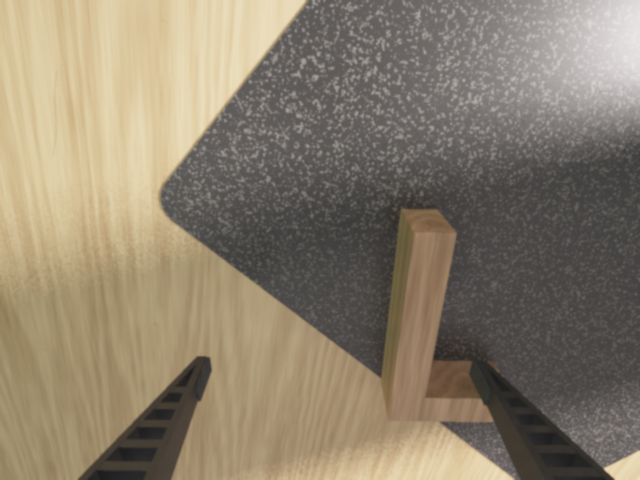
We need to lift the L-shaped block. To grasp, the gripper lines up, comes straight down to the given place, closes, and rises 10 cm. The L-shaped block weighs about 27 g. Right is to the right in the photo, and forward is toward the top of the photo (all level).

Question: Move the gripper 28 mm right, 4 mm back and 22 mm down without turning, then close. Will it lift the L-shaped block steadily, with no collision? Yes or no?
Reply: Yes
